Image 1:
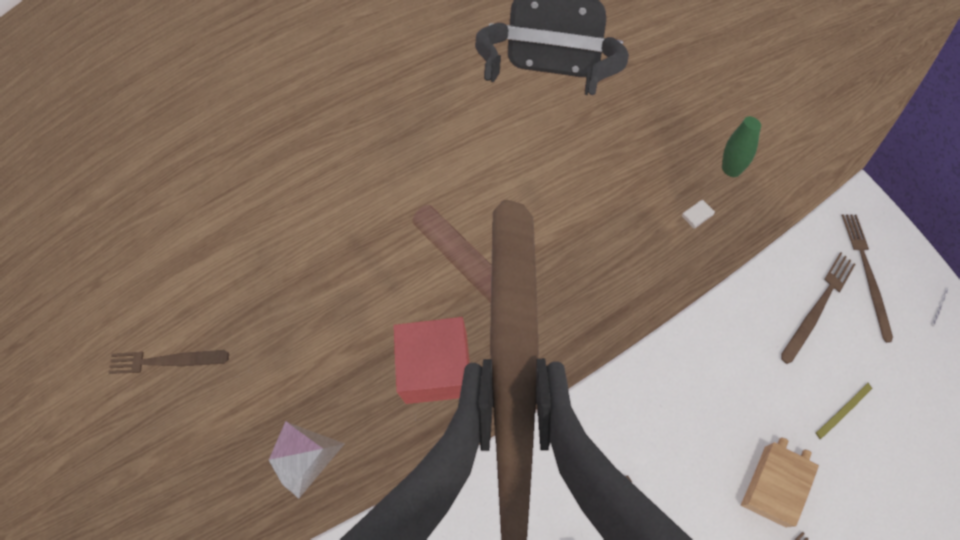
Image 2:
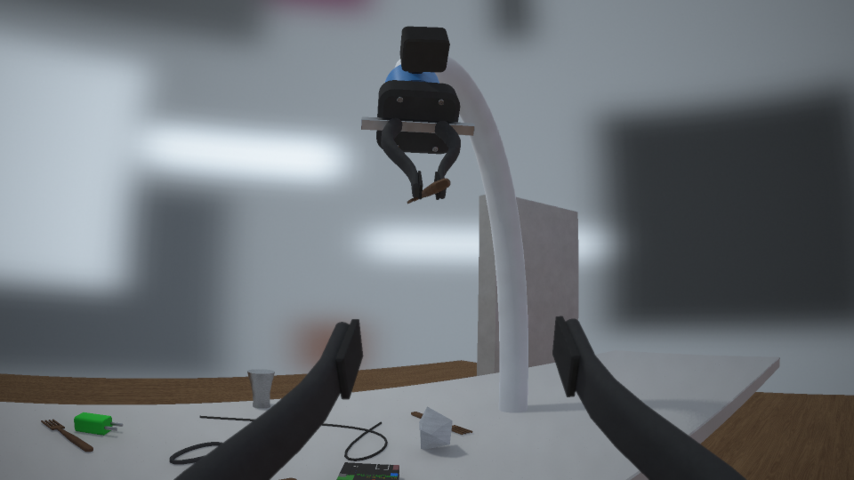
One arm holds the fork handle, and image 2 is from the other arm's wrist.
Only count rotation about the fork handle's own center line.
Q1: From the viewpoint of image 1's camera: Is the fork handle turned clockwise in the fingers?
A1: yes
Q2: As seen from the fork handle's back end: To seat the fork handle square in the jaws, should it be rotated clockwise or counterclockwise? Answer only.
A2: counterclockwise
